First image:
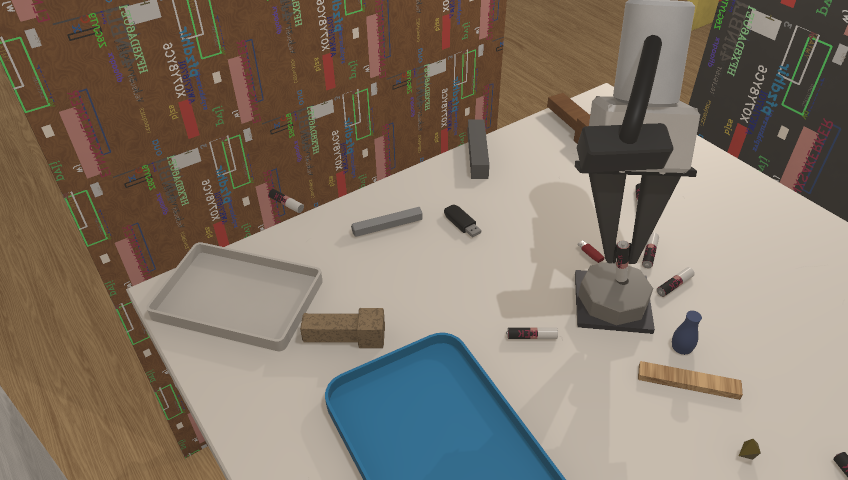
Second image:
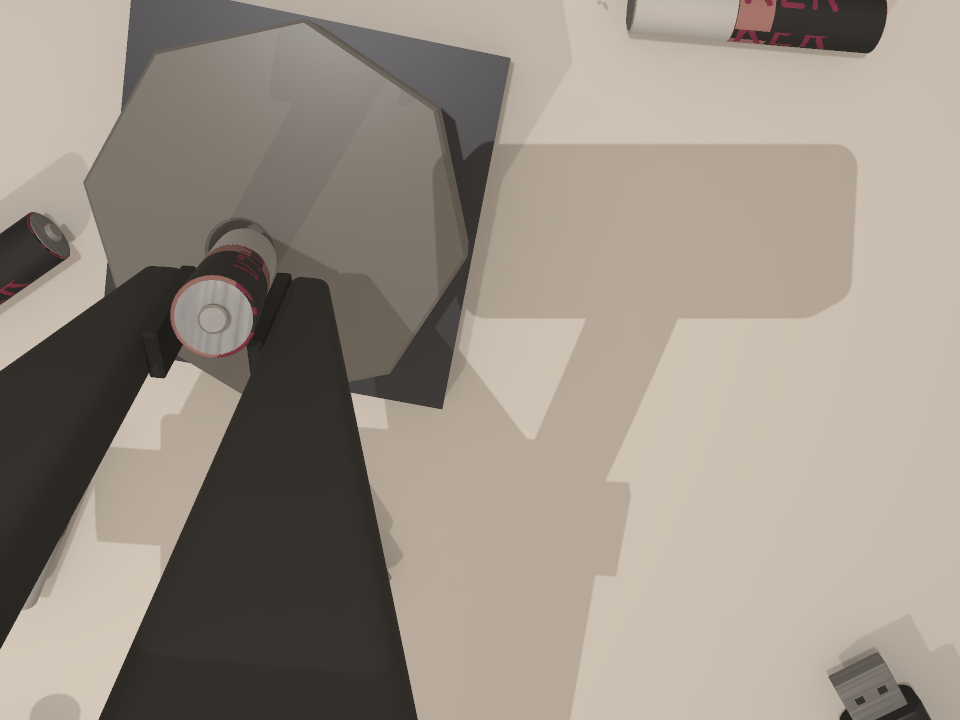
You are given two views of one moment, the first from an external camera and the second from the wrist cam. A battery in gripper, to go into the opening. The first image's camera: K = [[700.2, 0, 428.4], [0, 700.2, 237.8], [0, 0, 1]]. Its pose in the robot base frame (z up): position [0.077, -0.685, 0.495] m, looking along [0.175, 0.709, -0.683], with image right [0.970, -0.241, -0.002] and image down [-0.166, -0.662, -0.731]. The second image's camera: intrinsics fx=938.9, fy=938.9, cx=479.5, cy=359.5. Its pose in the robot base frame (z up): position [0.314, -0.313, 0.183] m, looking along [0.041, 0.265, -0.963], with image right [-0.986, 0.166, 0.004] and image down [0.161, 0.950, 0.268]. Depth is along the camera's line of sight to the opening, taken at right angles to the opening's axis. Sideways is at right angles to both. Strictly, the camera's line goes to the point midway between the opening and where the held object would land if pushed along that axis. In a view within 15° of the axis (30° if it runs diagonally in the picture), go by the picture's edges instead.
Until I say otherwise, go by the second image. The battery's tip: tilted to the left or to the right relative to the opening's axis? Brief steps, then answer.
Tip at [244, 259]
30 mm back along its center line: [225, 295]
If it were straight, that would be at [193, 295]
The difference has a component of 32.3 px to the right
At about 7.28 px/mm, that's 32.3 / 7.28 = 4.4 mm
Its tail end leans asin(4.4 / 30) = 8° that way, so its tip points to the left
=> Left
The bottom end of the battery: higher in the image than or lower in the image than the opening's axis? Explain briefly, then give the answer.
Tip at [244, 259], opening at [239, 252]
Gap along the axis ≈ 2.0 mm
Pushed straight in, it lands at [247, 257]
Its miss has a component of 4.7 px toward the bottom of the picture
Scale that way ≈ 5.85 px/mm
Offset = 4.7 / 5.85 = 0.8 mm
=> Lower
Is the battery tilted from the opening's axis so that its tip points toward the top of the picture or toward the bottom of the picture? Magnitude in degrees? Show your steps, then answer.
Tip at [244, 259]
30 mm back along its center line: [225, 295]
If it were straight, that would be at [193, 295]
The difference has a component of 0.0 px toward the bottom of the picture
At about 7.16 px/mm, that's 0.0 / 7.16 = 0.0 mm
Its tail end leans asin(0.0 / 30) = 0° that way
=> 0°
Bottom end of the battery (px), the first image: [621, 278]
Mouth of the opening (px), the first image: [622, 280]
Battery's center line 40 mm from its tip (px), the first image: [623, 247]
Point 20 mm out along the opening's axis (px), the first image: [626, 265]
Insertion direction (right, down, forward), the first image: [0.00, 0.73, 0.68]
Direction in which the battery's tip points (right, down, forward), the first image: [0.15, 0.71, 0.68]
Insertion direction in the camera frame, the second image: [0.00, -0.27, 0.96]
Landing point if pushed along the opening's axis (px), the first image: [620, 279]
